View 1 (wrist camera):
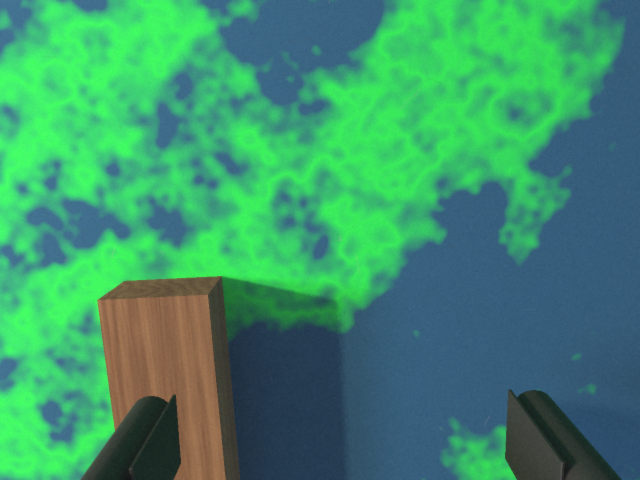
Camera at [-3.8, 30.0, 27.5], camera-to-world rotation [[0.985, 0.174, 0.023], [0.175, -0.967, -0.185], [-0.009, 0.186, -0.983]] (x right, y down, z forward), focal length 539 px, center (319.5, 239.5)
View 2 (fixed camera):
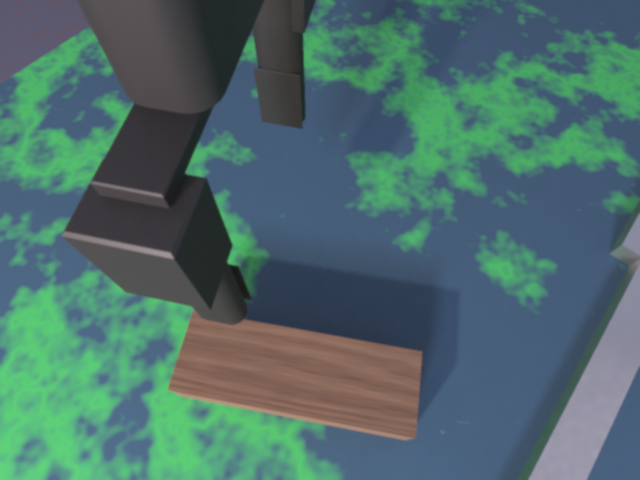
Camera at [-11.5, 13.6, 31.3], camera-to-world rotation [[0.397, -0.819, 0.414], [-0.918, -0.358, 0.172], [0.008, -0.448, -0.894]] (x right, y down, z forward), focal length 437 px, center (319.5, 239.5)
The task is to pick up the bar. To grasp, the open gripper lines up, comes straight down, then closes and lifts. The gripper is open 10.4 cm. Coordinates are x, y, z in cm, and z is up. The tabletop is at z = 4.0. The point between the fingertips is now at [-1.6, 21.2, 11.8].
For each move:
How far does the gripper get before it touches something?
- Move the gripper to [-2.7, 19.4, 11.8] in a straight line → All the way
